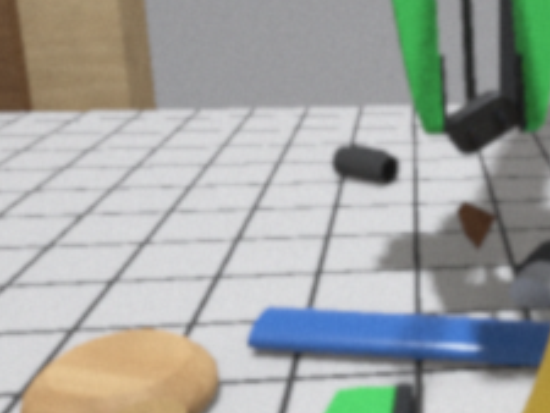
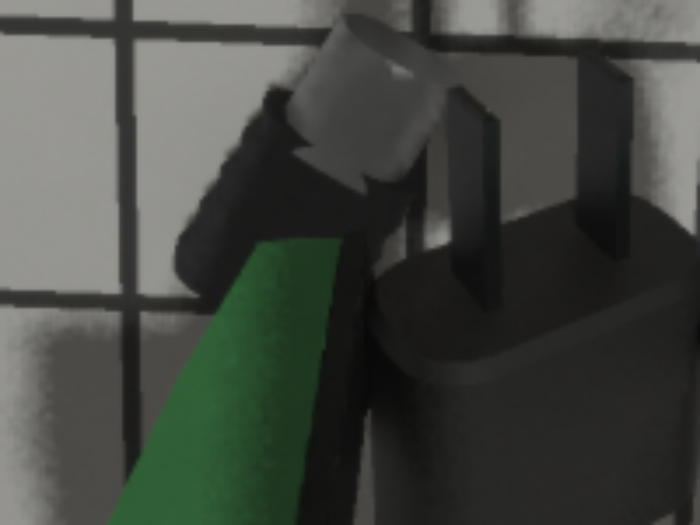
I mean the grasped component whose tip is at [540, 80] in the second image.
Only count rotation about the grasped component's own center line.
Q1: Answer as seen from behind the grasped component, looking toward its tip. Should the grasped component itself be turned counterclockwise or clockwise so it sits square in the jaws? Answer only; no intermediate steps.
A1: Counterclockwise
